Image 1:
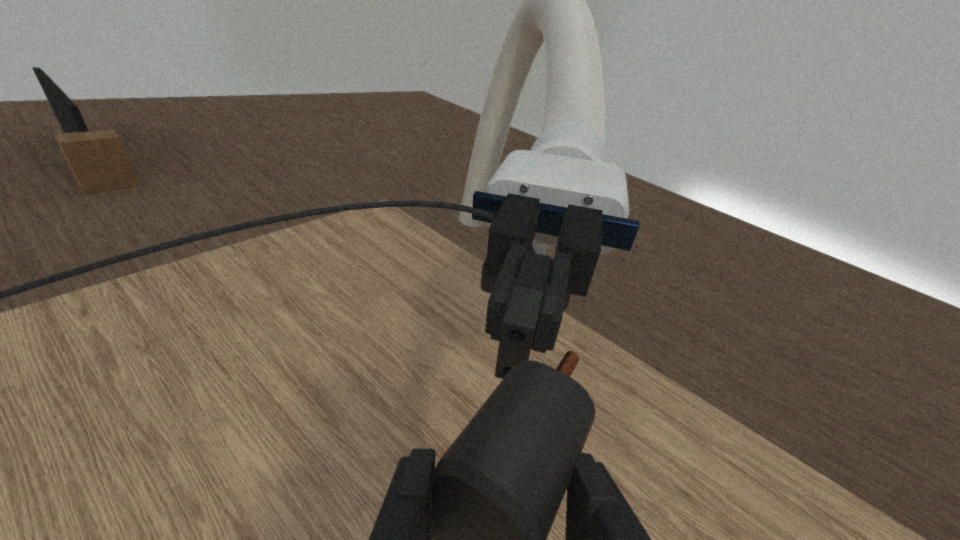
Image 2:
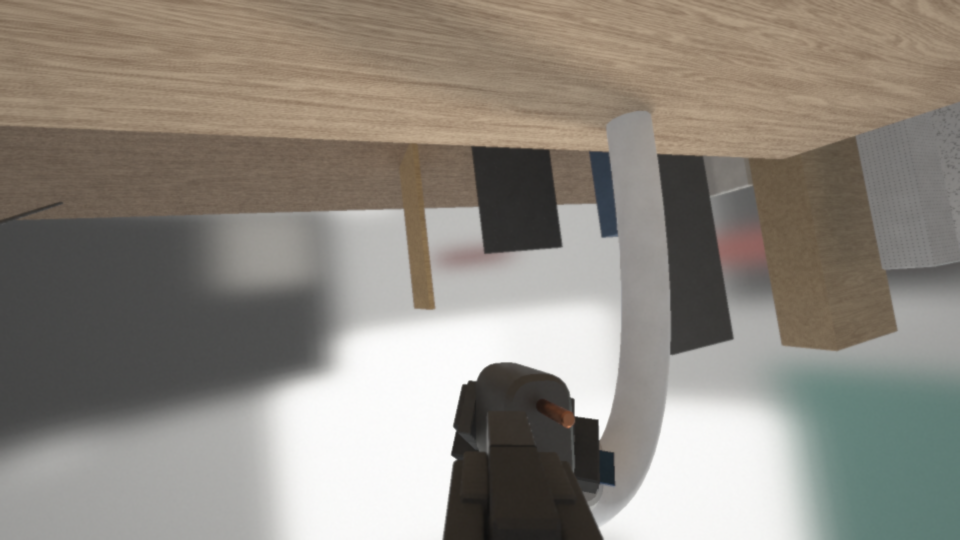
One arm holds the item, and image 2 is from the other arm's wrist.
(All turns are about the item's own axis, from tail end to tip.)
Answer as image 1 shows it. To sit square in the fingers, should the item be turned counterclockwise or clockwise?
Counterclockwise
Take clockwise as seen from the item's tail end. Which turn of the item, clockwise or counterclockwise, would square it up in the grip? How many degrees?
5.5 degrees counterclockwise
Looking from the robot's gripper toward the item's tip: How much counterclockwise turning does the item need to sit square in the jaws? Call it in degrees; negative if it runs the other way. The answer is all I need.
5.5
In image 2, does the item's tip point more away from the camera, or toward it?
Toward
